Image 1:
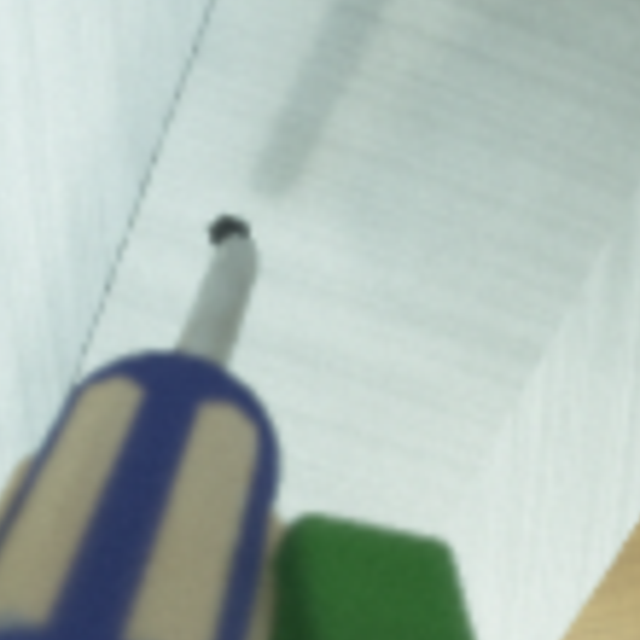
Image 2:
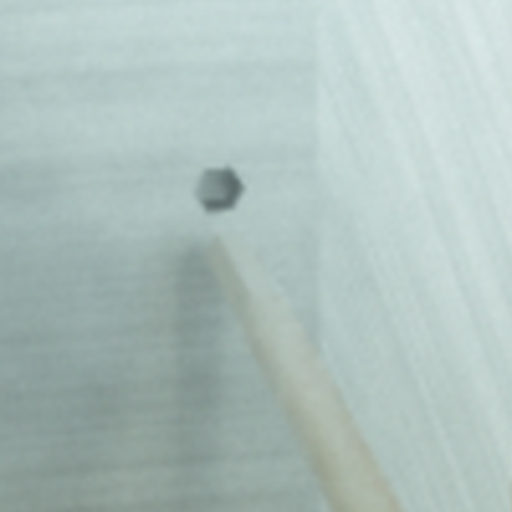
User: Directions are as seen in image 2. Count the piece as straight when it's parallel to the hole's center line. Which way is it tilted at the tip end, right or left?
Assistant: left
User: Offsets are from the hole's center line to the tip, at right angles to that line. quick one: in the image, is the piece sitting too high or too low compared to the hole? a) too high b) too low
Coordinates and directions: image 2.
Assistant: b
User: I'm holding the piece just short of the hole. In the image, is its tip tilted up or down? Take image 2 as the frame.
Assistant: Up
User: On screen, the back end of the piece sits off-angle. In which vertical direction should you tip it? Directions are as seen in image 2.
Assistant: Up
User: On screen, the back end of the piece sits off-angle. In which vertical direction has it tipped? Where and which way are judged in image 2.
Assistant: Down
